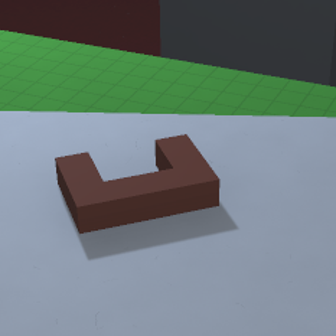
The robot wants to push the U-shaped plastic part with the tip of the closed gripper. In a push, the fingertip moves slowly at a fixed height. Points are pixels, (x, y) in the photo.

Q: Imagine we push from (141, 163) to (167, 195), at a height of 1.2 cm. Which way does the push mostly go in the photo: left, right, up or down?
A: down

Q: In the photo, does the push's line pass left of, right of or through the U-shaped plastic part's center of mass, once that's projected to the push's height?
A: Right of it

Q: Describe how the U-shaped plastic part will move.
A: It slides, and turns clockwise by about 25° (seen from above).
